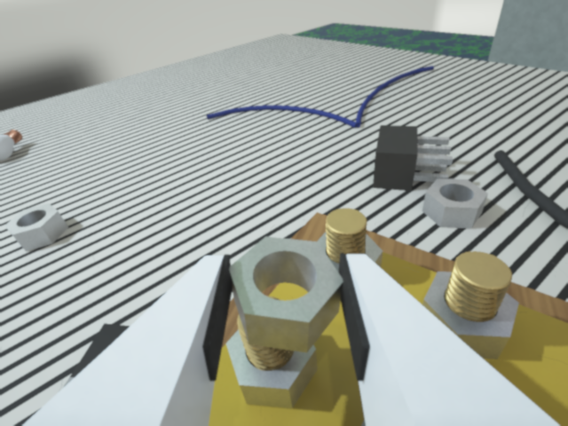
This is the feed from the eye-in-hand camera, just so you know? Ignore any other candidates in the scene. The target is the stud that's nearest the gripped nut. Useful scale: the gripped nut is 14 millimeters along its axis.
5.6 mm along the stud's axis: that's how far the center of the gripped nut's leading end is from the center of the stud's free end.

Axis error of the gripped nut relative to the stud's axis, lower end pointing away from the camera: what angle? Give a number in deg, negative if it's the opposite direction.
2
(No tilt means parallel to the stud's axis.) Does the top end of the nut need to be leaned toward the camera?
No
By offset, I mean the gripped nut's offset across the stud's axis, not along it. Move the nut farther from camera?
Yes
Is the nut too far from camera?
No
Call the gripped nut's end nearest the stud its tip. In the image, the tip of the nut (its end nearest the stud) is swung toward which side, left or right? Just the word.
left
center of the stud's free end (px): [262, 316]
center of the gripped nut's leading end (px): [285, 305]
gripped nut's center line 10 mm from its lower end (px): [284, 283]
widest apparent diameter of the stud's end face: 50 px
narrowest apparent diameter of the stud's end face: 42 px
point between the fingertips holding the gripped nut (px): [284, 269]
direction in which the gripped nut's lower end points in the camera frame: [0.02, 0.78, 0.63]
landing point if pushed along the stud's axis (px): [286, 317]
